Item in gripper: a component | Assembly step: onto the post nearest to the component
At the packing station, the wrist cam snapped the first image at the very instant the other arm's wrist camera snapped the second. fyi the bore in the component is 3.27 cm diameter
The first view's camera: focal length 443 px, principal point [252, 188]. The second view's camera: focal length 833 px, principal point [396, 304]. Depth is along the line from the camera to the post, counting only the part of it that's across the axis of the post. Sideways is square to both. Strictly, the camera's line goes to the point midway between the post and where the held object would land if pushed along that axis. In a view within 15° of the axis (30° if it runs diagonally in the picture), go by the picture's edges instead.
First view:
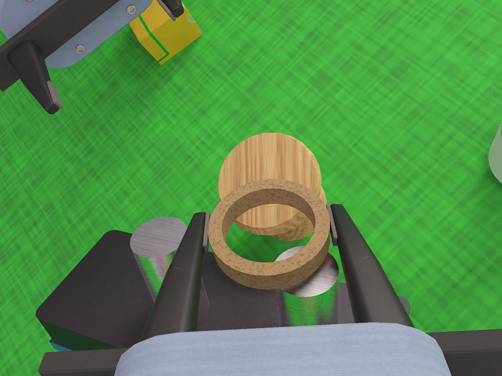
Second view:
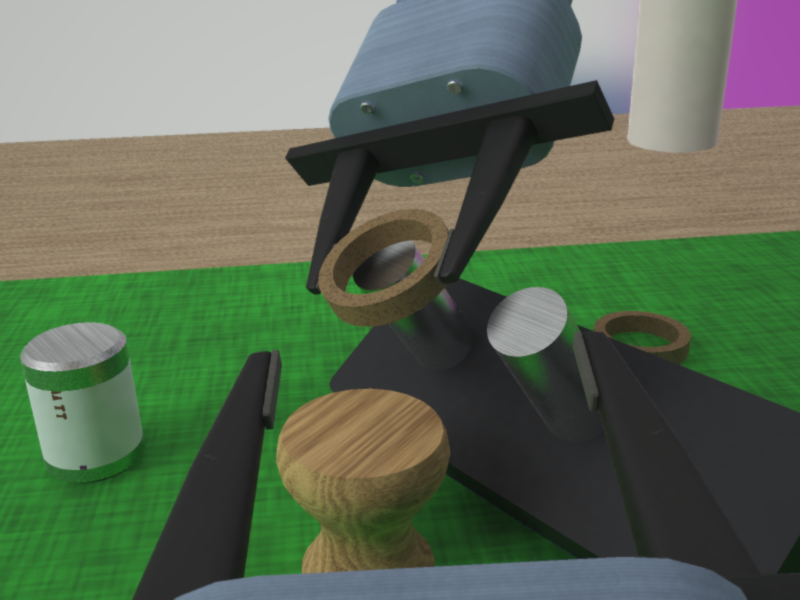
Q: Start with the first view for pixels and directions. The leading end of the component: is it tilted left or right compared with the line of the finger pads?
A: right

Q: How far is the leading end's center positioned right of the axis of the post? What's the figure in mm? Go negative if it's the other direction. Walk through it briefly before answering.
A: Leading end at [270, 237], post at [305, 269]
Gap along the axis ≈ 6.0 mm
Pushed straight on, it lands at [272, 249]
Its miss has a component of 30.6 px left
Scale that way ≈ 2.79 px/mm
Offset = 30.6 / 2.79 = 11.0 mm
=> -11.0

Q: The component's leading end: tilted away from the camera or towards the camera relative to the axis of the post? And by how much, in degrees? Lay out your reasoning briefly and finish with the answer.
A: Leading end at [270, 237]
10 mm back along its center line: [267, 220]
If it were straight, that would be at [267, 217]
The difference has a component of 2.7 px towards the camera
At about 1.95 px/mm, that's 2.7 / 1.95 = 1.4 mm
Its tail end leans asin(1.4 / 10) = 8° that way, so its leading end points away from the camera
=> away, 8°

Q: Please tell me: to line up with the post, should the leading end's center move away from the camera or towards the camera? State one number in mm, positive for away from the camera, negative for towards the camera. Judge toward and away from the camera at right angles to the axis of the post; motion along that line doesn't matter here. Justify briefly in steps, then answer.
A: The first view: leading end at [270, 237], post at [305, 269]
The second view: leading end at [393, 276], post at [383, 261]
Let g be the gap along the axis, d the offset away from the first view's camera, and s the offset to the right in the first view
s ≈ -11.0 mm
In the first view it looks 12.0 mm out along the axis: 0.65 g + 0.76 d + 0.04 s = 12.0
In the second view it looks -5.3 mm out along the axis: 0.77 g - 0.45 d + 0.45 s = -5.3
Solving: g = 6.1 mm, d = 11.2 mm
=> -11.2
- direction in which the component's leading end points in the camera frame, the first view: [0.13, 0.68, 0.72]
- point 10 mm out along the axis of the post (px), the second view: [369, 242]
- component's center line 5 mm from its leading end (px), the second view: [386, 264]
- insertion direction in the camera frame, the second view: [0.45, 0.58, 0.68]
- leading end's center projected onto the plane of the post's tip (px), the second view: [402, 288]
